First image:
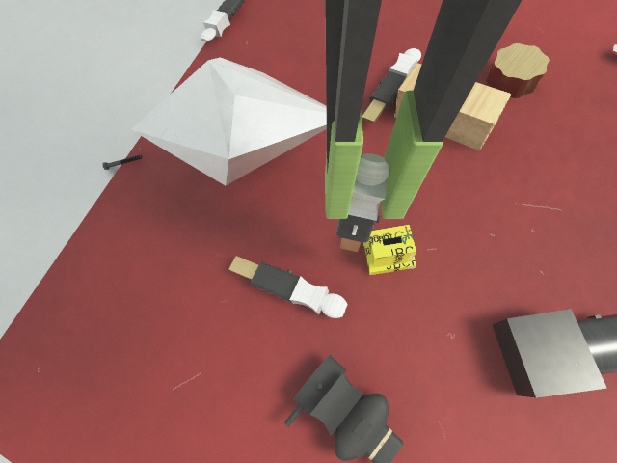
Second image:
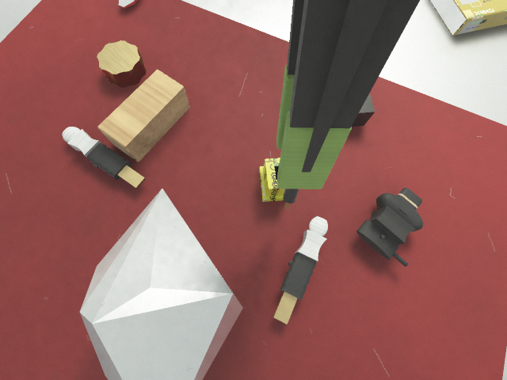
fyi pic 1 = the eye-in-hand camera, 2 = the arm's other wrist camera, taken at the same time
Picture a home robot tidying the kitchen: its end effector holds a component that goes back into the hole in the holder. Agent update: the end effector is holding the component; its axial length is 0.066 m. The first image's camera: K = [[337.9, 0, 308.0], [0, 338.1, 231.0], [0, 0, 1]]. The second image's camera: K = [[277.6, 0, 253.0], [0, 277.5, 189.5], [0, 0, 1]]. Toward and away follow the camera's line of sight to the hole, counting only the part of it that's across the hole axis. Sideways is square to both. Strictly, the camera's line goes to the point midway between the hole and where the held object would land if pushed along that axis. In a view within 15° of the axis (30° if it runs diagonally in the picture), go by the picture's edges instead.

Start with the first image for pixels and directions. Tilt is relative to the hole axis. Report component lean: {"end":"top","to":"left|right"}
{"end":"top","to":"right"}
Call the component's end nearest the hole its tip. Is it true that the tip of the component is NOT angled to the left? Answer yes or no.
no
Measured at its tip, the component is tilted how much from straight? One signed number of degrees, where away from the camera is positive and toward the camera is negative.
-4°
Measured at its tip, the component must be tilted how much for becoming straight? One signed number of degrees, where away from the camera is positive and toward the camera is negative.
+4°
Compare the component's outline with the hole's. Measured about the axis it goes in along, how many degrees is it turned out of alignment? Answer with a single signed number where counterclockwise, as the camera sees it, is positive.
-21 degrees
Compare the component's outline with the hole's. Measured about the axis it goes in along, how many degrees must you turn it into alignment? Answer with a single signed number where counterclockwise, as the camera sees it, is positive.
+21 degrees
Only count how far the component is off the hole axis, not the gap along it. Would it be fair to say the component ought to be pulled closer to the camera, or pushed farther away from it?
pushed
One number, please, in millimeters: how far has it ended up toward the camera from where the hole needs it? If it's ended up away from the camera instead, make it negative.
+7.6 mm
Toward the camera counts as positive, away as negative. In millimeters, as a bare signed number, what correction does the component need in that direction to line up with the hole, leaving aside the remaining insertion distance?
-7.6
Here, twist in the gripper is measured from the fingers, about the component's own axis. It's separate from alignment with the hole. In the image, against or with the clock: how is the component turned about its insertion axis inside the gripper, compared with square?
with the clock
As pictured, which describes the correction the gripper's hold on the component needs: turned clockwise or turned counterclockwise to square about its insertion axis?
It needs to be turned counterclockwise.
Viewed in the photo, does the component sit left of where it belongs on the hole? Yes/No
Yes
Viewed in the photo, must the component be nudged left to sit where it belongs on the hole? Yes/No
No
